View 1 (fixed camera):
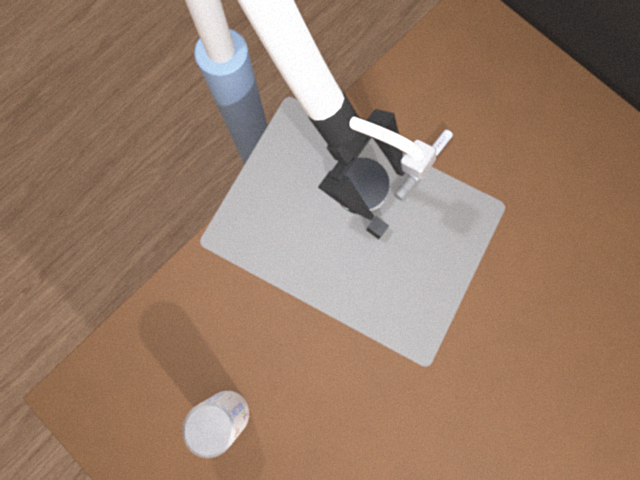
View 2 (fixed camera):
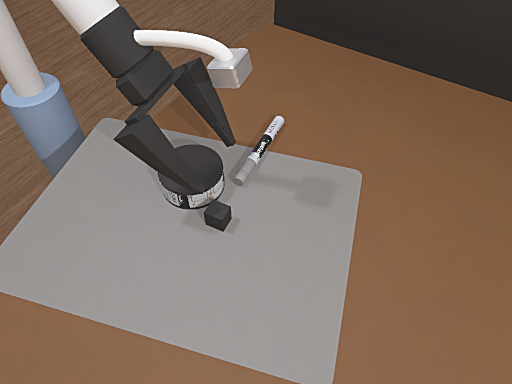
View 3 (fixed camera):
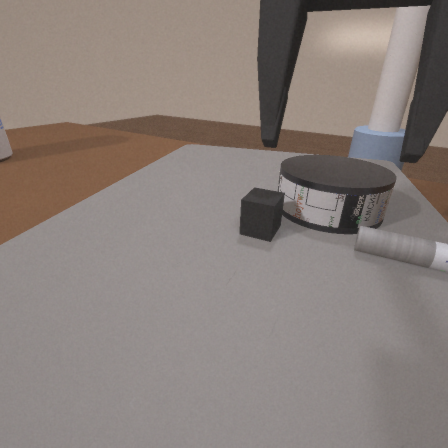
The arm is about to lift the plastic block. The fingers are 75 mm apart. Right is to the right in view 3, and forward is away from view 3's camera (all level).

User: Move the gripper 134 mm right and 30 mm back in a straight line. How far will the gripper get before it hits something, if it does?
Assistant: All the way
